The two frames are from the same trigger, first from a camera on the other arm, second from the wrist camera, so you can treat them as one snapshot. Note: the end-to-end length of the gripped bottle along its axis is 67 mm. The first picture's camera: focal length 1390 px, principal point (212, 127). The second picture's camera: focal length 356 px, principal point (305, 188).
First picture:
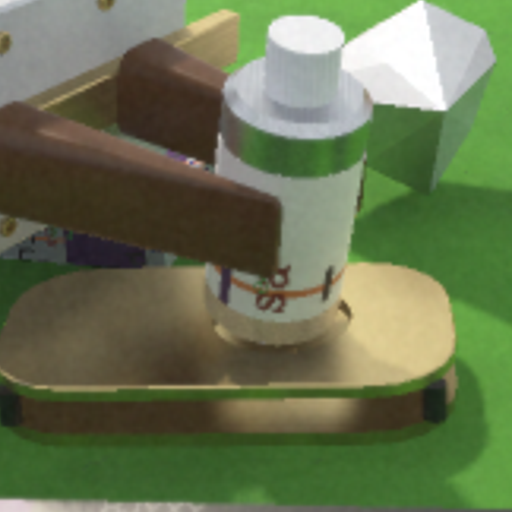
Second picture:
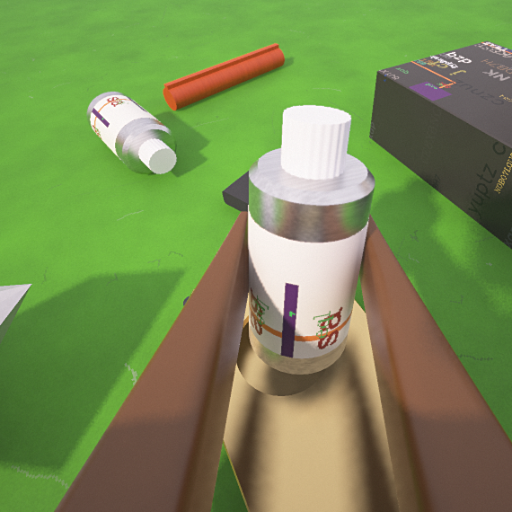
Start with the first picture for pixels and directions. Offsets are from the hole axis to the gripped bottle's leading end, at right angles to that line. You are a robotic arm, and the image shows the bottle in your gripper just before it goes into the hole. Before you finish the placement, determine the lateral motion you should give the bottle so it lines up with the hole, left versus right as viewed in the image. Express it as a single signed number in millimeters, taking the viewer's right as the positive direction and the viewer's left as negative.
+2.6 mm
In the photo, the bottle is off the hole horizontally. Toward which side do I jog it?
The right side
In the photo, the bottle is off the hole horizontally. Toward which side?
The left side
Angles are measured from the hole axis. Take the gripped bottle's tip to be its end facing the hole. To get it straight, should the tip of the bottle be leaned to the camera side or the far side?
Lean it 13° to the camera side.
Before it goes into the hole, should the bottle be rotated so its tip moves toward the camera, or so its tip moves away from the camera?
It should be rotated so its tip moves toward the camera.
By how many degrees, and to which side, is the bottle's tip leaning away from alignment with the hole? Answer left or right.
9 degrees, left
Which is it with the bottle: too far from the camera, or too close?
Too close to the camera, 3.7 mm.
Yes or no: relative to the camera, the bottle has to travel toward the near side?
No
